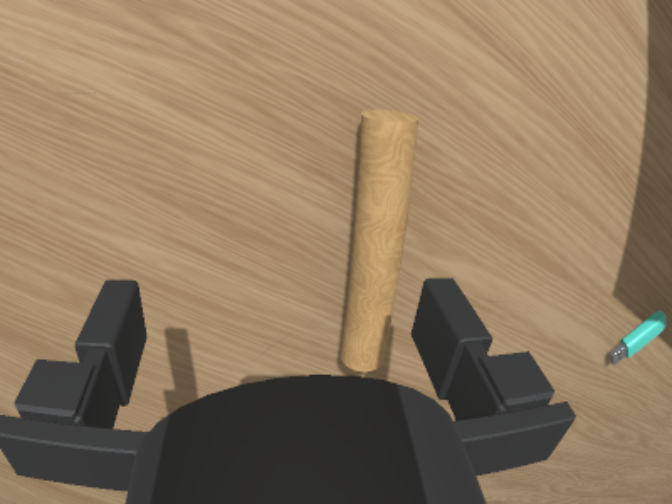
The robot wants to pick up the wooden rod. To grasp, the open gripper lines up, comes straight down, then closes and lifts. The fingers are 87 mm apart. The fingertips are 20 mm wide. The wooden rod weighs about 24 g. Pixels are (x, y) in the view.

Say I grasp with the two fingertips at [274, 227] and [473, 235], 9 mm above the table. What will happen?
It's held firmly, and lifts cleanly.
